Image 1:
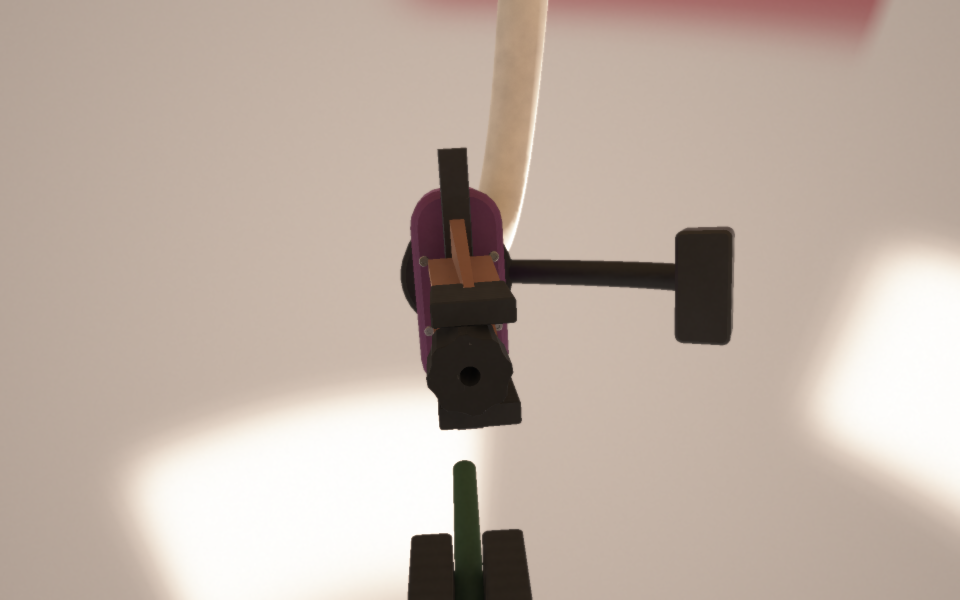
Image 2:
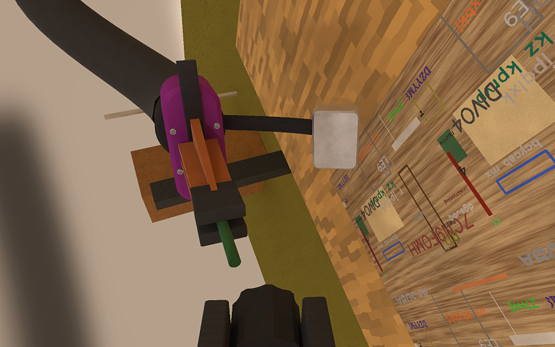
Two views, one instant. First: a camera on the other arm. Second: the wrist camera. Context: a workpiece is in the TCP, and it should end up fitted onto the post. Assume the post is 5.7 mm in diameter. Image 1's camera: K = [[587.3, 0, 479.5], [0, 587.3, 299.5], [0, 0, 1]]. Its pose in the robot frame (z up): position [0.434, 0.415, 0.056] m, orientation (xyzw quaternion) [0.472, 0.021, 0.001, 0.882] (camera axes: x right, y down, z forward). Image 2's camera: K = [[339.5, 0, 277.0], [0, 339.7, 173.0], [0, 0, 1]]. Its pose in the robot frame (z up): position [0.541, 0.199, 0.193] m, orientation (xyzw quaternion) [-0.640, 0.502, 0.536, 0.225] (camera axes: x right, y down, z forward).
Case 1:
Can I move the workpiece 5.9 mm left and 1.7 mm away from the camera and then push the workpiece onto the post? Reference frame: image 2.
Not yet. Tilt the workpiece's back end 16° right, pivoting on its leading end. Then make that move, and slide it straight on.

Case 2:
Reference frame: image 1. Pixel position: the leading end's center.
[470, 376]

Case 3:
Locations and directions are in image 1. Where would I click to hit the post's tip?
[464, 468]

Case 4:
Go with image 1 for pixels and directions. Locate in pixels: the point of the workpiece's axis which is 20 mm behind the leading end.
[466, 355]

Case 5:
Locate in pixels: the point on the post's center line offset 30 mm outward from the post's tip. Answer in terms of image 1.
[461, 393]

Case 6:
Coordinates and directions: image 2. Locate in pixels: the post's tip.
[234, 262]

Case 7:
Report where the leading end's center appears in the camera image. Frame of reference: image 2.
[265, 307]

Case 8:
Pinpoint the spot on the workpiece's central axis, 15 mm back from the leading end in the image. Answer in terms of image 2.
[266, 343]

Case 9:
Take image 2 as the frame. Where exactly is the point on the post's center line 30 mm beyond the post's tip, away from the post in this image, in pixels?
[251, 314]

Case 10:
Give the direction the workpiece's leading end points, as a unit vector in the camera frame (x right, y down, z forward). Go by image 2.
[-0.04, -0.50, 0.87]

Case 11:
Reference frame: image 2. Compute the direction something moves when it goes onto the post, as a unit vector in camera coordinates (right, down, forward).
[-0.32, -0.44, 0.84]

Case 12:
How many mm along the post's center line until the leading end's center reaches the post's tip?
30.6 mm

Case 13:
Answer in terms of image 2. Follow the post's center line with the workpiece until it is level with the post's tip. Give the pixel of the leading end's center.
[246, 255]

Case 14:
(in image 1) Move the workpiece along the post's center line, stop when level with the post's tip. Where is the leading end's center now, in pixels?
[475, 451]

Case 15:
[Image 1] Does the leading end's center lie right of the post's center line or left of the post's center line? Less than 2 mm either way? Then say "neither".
right

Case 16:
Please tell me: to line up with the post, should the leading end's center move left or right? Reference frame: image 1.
left
